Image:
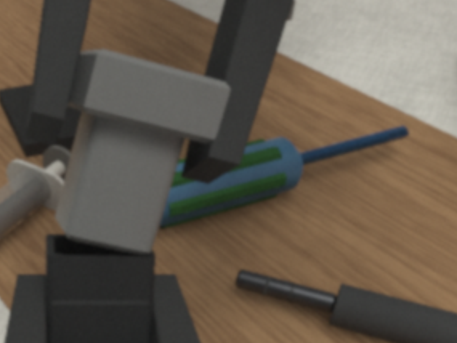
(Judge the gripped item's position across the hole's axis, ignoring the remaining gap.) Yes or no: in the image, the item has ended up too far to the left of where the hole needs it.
No
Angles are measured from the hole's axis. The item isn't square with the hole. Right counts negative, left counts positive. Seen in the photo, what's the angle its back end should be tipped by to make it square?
13.9°
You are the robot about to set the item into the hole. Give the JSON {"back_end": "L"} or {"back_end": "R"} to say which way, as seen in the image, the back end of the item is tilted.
{"back_end": "R"}
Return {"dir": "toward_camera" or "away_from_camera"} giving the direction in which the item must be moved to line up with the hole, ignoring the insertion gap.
{"dir": "away_from_camera"}
